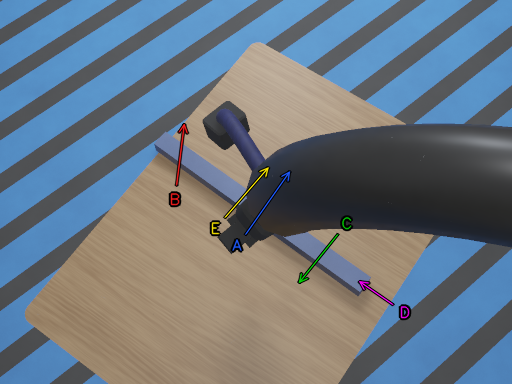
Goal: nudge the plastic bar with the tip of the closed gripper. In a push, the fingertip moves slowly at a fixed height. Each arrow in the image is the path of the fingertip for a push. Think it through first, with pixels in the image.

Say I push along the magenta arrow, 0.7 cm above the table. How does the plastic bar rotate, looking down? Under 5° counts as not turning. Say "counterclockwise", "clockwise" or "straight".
Center of mass: (257, 210)
Path: (392, 304) to (359, 281)
The line of the push goes through the center of mass.
That leaves almost no lever to turn it.
Answer: straight
